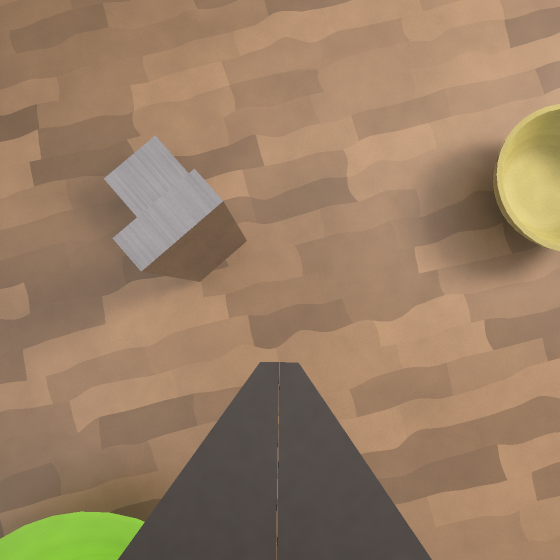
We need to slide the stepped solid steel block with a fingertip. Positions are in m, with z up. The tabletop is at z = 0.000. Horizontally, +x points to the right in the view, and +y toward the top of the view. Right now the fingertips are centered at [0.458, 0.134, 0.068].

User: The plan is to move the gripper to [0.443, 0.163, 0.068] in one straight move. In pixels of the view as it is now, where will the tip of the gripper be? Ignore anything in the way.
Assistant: [240, 297]

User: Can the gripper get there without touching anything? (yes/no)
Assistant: yes

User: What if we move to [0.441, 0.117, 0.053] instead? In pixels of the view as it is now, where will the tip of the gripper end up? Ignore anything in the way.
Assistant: [240, 405]

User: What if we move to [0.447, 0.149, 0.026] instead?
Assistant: [258, 323]

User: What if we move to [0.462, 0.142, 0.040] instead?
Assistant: [287, 341]

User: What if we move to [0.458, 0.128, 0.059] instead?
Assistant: [279, 383]
